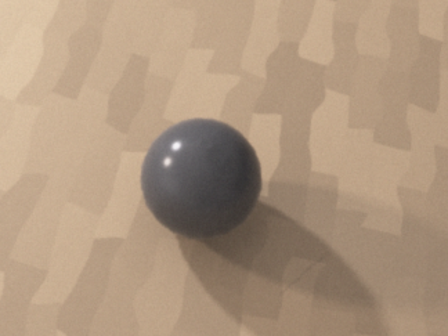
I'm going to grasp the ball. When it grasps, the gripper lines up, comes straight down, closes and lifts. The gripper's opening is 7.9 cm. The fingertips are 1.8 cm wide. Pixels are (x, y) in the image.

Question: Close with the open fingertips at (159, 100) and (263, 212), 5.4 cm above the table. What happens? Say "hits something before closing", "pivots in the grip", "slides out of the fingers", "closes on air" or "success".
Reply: slides out of the fingers
